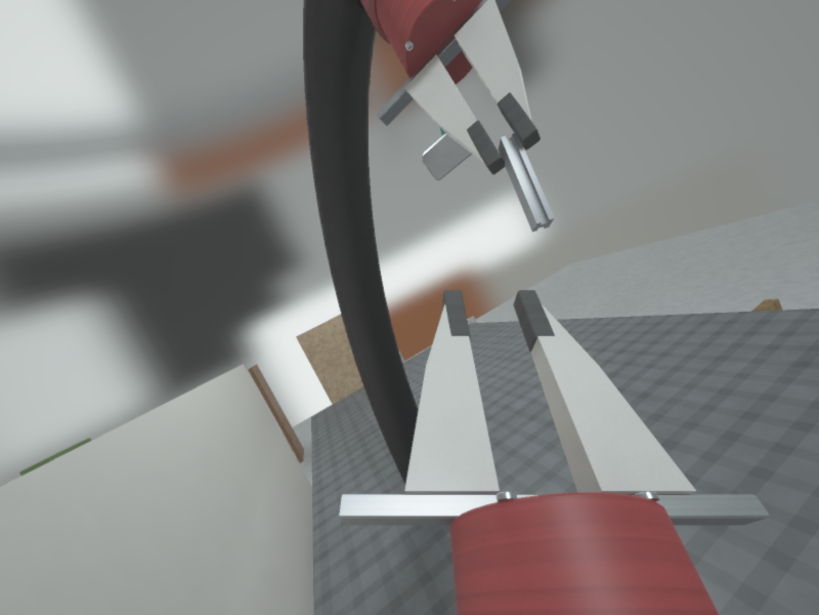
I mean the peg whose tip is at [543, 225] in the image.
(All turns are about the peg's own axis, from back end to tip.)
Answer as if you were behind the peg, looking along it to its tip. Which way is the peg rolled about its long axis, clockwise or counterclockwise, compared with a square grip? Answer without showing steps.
counterclockwise
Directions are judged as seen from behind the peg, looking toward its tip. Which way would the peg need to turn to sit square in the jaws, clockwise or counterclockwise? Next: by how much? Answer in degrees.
27.2° clockwise
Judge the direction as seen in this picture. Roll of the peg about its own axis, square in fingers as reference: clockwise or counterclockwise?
clockwise
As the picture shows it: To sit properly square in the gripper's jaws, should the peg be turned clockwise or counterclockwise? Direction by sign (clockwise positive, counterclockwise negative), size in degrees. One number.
-27.2
